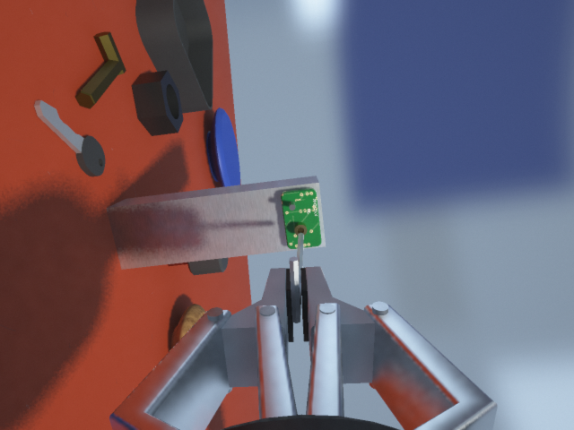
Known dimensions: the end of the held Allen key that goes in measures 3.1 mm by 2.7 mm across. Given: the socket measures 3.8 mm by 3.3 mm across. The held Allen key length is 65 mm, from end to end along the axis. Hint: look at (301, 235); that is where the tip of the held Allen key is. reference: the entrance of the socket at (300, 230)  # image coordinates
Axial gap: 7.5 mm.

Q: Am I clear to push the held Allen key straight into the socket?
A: No. Swing the held Allen key's tail end 3 deg right and 8 deg toward the camera, pivoting on its tip. Twist it 5 deg counterclockwise, as seen from its tail end. Then guide it straight in.
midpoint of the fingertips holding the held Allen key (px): (296, 292)
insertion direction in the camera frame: [0.02, -0.25, 0.97]
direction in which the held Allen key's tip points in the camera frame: [0.06, -0.38, 0.92]
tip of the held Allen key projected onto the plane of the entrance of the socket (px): (300, 230)
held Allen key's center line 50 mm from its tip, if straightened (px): (304, 276)
